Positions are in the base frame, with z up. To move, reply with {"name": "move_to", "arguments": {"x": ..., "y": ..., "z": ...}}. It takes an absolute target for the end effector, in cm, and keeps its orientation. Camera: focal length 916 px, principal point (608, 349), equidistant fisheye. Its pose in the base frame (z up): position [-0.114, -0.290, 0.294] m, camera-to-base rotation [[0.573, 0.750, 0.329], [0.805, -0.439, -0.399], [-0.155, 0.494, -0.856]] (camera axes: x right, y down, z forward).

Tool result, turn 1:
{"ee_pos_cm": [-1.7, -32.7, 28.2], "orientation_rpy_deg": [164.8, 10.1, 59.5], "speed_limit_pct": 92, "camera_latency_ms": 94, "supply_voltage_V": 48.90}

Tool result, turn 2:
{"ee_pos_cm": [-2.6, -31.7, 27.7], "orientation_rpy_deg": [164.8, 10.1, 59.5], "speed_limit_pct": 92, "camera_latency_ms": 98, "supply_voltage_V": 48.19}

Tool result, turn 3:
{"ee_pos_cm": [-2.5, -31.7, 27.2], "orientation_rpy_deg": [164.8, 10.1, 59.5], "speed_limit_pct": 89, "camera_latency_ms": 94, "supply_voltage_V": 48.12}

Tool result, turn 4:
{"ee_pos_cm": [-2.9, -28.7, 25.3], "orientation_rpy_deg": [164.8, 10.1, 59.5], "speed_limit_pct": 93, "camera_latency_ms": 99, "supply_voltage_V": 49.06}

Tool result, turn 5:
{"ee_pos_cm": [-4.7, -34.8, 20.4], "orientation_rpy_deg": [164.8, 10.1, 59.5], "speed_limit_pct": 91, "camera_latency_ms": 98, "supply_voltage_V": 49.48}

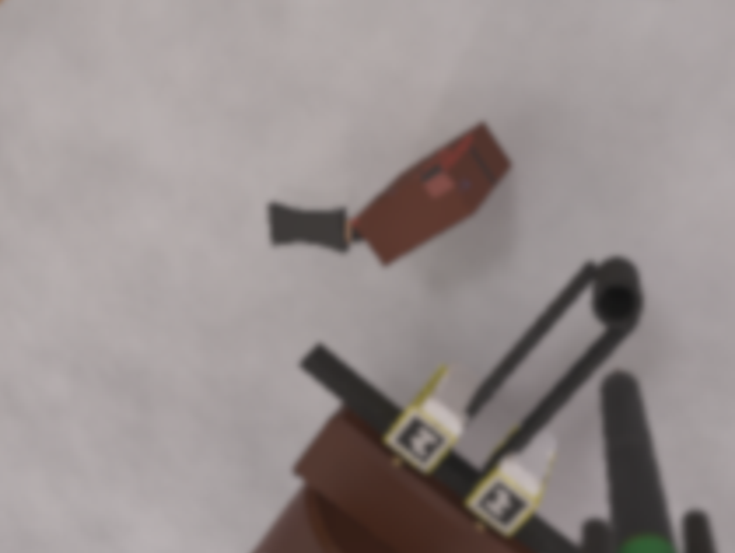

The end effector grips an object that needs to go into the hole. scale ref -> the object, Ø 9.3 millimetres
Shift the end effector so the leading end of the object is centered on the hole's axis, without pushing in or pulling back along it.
{"name": "move_to", "arguments": {"x": -5.6, "y": -34.2, "z": 20.1}}
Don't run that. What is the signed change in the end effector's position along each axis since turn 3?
[-2.2, -3.1, -6.8]
